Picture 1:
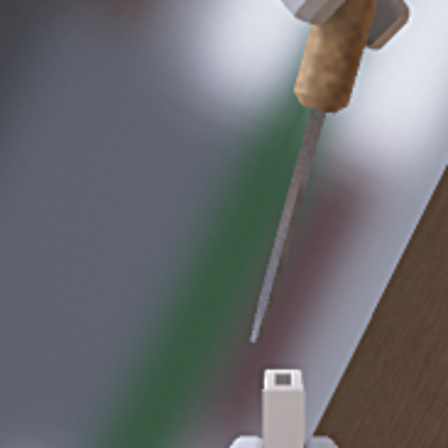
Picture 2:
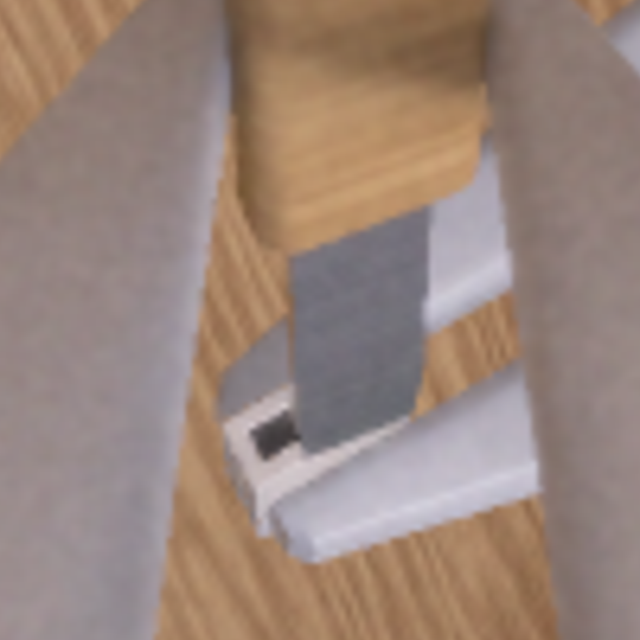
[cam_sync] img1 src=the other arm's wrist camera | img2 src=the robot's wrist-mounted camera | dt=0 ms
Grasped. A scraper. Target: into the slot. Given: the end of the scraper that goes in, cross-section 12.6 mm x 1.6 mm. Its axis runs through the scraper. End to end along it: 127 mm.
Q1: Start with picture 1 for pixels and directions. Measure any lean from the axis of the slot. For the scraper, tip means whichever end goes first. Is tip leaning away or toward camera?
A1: away
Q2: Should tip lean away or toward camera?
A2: toward
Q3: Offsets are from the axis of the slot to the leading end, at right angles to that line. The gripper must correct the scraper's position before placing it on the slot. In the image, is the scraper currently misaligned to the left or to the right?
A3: To the left
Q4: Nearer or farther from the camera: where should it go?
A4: farther
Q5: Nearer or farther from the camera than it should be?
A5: nearer
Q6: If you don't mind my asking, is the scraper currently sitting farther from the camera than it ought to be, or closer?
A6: closer
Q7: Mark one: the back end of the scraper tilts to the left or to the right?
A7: right
